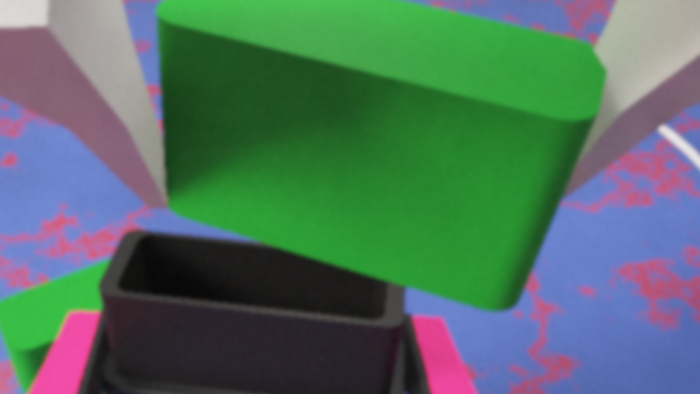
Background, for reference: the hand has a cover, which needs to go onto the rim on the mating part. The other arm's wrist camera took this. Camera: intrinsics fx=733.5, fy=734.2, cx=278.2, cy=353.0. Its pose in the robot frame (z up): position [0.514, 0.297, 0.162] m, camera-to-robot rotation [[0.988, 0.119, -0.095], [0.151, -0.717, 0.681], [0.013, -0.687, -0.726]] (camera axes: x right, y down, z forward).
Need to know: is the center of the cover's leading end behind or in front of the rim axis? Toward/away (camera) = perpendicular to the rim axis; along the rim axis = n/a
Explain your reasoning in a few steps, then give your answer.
Leading end at [349, 221], rim at [255, 274]
Gap along the axis ≈ 13.4 mm
Pushed straight on, it lands at [342, 288]
Its miss has a component of 10.3 px toward the viewer
Scale that way ≈ 3.89 px/mm
Offset = 10.3 / 3.89 = 2.6 mm
Answer: In front
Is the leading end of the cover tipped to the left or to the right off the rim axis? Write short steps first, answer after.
Leading end at [349, 221]
20 mm back along its center line: [369, 97]
If it were straight, that would be at [361, 95]
The difference has a component of 8.1 px to the right
At about 7.6 px/mm, that's 8.1 / 7.6 = 1.1 mm
Its tail end leans asin(1.1 / 20) = 3° that way, so its leading end points to the left
Answer: Left
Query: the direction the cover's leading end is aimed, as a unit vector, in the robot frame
[-0.05, 0.00, -1.00]
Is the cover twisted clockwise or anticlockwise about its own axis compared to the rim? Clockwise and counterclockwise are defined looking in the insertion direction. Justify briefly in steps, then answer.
Across its leading end, its midline runs from [188, 173] to [526, 273]
Matched to the rim, that would run from [174, 195] to [528, 247]
So it's rolled about 13° clockwise
Answer: Clockwise
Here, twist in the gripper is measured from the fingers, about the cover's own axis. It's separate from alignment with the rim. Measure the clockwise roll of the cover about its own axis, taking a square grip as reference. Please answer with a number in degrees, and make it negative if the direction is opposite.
22
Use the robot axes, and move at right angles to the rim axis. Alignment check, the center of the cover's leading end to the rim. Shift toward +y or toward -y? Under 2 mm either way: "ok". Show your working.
Move to the right ≈ -14.5 mm, along [0.99, 0.11, 0.00]
Move away from the viewer ≈ 2.7 mm, along [-0.11, 0.99, -0.02]
y: -14.5 × 0.11 + 2.7 × 0.99 = 1.1 mm
Answer: ok
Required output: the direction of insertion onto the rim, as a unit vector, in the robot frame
[0.00, -0.02, -1.00]
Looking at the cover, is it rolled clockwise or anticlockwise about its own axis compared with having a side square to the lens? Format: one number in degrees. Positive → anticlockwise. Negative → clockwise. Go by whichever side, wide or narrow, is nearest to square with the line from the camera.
-12
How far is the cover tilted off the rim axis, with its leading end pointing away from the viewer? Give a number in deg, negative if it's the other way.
1
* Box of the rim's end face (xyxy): [93, 227, 407, 328]
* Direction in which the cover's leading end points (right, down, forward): [-0.07, 0.68, 0.73]
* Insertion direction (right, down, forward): [-0.01, 0.70, 0.72]
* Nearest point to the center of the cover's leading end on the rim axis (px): [254, 207]
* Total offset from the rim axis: 14.8 mm
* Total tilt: 3°
